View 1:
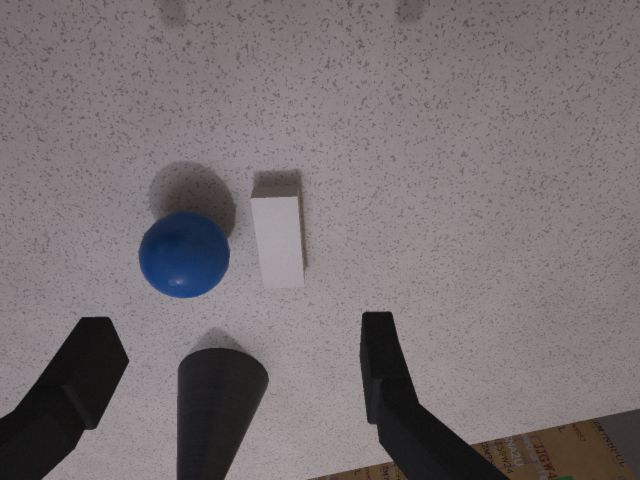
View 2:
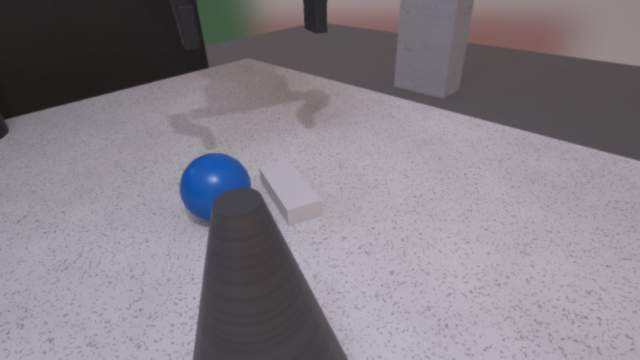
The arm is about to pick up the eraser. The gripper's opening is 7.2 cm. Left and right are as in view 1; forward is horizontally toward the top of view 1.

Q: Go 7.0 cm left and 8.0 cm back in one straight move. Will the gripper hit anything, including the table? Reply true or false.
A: false
